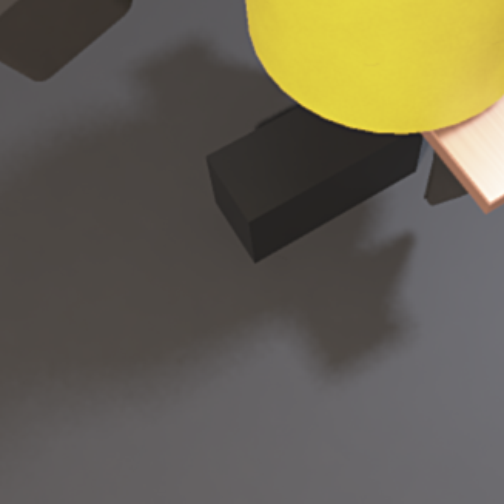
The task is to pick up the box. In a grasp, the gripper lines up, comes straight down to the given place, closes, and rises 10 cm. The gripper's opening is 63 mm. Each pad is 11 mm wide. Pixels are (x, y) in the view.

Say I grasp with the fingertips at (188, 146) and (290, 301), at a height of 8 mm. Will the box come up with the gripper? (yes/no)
yes
